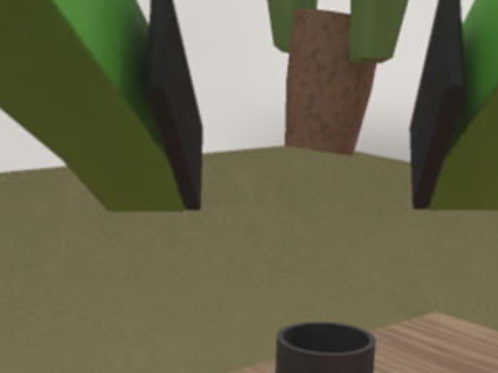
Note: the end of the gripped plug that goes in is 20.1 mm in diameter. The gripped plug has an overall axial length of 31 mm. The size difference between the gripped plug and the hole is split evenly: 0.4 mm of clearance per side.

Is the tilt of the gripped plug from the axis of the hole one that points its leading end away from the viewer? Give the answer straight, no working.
no

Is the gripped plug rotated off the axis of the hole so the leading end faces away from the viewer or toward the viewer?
toward

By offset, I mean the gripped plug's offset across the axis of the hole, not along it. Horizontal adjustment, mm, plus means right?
4.2 mm

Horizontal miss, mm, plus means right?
-4.2 mm

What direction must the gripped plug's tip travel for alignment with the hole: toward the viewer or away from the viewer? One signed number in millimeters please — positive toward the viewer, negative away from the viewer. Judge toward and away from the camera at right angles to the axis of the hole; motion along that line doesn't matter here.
6.3

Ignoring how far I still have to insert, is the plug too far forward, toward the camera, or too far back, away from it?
It's too far back.

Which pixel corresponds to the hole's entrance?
(326, 337)

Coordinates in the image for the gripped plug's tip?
(318, 150)

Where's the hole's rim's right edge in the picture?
(369, 340)

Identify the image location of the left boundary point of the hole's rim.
(282, 335)

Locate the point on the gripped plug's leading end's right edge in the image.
(352, 156)

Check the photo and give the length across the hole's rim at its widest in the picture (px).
87

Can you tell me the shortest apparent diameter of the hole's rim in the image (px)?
29

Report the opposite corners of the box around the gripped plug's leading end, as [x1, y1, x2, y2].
[284, 145, 352, 156]

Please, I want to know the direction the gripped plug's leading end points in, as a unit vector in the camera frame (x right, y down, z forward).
[-0.15, 0.98, 0.11]

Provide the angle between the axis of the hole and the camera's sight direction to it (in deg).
70.5

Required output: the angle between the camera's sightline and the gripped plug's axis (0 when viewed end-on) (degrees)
89.9

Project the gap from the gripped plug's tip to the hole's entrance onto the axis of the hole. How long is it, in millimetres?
43.8 mm

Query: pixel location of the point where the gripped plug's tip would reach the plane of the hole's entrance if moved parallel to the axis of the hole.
(309, 328)

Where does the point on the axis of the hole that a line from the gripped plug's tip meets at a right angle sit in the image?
(336, 156)
